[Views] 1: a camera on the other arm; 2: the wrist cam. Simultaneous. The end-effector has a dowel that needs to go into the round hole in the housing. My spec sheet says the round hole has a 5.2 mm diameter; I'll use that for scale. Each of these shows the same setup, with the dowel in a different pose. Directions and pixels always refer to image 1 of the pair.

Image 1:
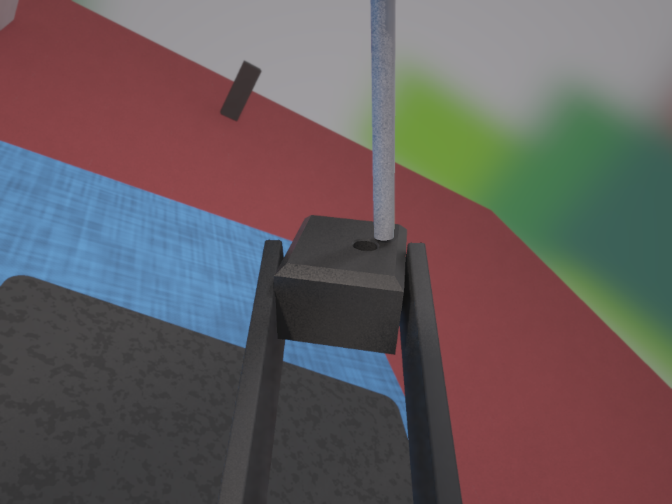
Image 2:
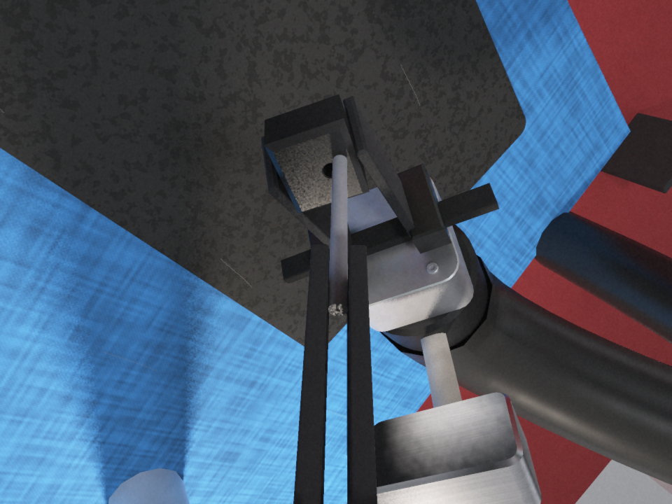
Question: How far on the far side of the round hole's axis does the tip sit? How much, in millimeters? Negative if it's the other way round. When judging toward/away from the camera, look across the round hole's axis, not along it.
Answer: 3
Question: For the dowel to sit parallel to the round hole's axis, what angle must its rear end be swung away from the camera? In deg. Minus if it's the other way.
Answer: -1
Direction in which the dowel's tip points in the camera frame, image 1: [0.05, 0.90, 0.44]

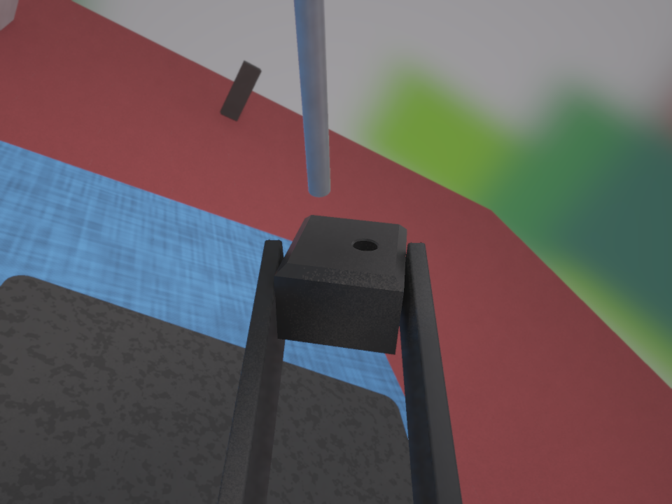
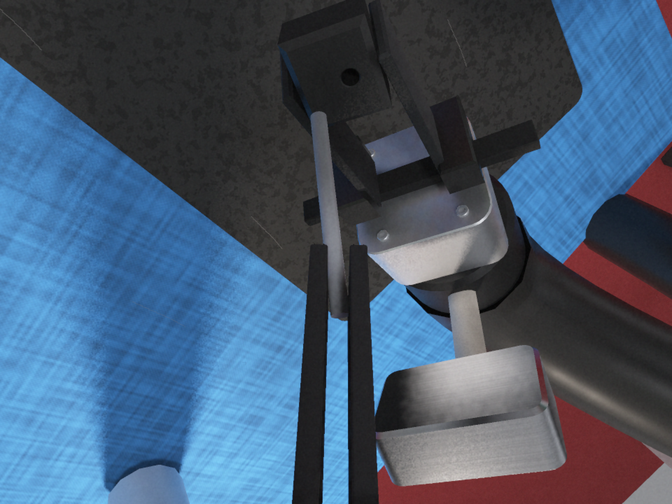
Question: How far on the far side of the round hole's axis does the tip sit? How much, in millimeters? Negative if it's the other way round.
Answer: -1
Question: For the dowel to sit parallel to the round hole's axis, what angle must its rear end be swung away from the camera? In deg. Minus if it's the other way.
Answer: 22
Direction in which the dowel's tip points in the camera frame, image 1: [0.02, 0.66, 0.75]
